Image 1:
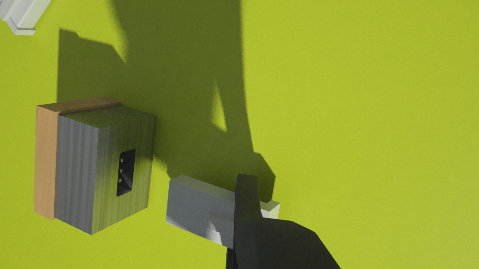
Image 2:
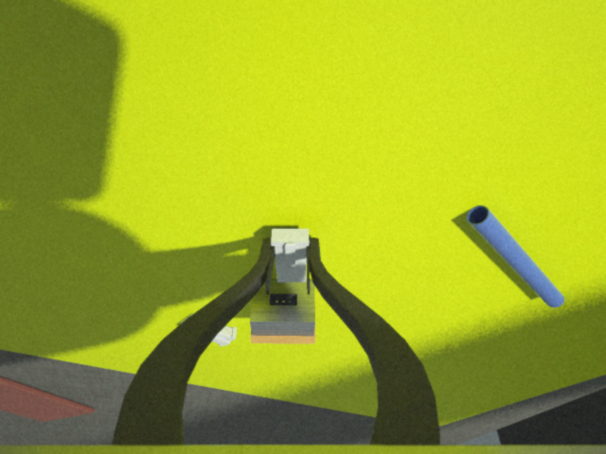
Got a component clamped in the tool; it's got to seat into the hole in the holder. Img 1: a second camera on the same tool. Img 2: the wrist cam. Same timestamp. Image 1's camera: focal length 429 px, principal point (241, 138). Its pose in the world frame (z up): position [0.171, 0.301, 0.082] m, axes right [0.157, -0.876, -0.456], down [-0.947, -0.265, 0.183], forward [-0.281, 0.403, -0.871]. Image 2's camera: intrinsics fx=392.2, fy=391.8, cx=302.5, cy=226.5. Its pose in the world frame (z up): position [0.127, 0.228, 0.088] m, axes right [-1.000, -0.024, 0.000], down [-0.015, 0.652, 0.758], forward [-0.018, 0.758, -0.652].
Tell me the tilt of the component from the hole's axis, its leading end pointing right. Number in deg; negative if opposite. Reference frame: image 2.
1.4
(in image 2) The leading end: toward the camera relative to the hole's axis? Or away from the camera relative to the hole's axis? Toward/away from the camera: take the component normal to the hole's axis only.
Away
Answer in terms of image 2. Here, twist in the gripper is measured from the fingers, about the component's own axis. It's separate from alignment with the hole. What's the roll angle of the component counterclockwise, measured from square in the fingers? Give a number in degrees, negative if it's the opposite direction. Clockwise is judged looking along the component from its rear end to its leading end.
0.0
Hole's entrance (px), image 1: (126, 172)
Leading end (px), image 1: (173, 198)
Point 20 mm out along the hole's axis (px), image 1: (199, 200)
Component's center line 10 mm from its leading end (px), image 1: (210, 212)
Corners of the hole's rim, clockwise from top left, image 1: (119, 153), (135, 148), (131, 190), (116, 197)
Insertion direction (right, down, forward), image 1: [-0.88, -0.27, 0.40]
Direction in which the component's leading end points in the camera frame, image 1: [-0.88, -0.24, 0.41]
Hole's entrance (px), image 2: (283, 299)
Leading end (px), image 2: (291, 276)
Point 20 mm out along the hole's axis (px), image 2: (282, 270)
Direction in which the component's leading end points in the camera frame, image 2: [0.00, 0.65, 0.76]
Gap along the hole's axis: 11.8 mm
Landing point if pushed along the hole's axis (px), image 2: (291, 293)
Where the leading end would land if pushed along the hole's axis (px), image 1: (132, 182)
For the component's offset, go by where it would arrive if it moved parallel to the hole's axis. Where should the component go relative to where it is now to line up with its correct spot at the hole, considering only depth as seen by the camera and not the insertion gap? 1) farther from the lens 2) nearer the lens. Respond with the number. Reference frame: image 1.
2
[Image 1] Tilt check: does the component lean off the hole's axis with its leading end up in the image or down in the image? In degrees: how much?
1.0 degrees down
